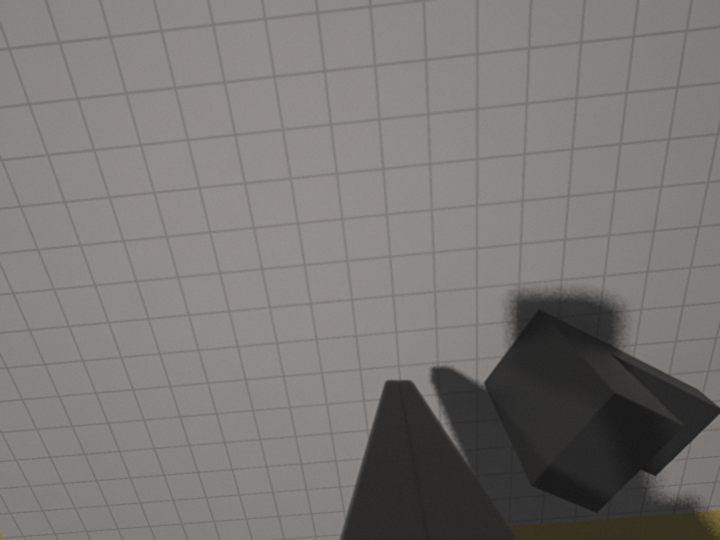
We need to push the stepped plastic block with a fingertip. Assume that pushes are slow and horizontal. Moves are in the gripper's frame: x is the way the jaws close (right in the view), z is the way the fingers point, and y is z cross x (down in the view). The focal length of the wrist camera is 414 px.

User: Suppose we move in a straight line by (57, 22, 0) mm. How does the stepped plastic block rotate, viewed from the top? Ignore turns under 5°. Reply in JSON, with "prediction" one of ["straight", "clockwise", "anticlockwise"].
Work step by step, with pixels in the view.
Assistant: The push goes from (398, 386) to (590, 447).
In the view, it goes mostly right.
The center of mass is at (589, 403). Projected to the push's height, it's at (630, 456).
The push's line passes through the center of mass.
Pushing right, through the center of mass, slides it with almost no turn.
Answer: {"prediction": "straight"}
